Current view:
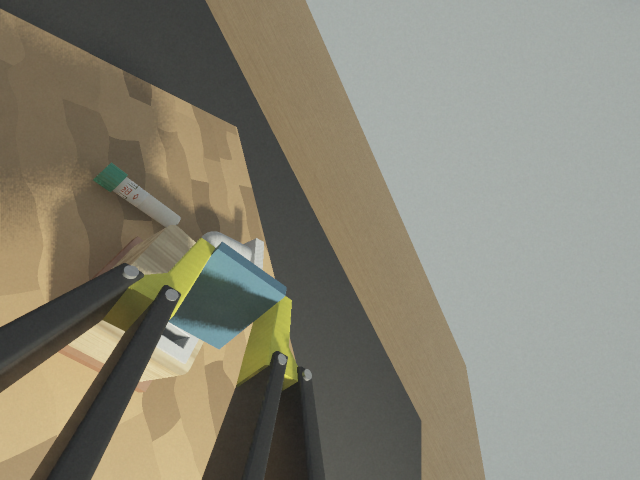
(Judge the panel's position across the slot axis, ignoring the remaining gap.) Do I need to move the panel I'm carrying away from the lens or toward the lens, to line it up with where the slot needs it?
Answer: I need to move it toward the lens.

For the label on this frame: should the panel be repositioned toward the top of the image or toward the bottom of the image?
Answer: Top

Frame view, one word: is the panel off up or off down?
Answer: down

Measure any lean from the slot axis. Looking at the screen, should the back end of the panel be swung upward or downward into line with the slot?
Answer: downward

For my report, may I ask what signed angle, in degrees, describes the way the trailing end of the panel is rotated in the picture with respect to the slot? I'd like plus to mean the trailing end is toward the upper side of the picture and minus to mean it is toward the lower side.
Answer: +19°

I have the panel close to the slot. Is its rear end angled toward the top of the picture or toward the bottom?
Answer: Top

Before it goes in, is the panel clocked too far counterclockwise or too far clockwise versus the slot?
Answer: clockwise

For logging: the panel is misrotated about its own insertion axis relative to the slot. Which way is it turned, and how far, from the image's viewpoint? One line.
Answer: clockwise 2 degrees
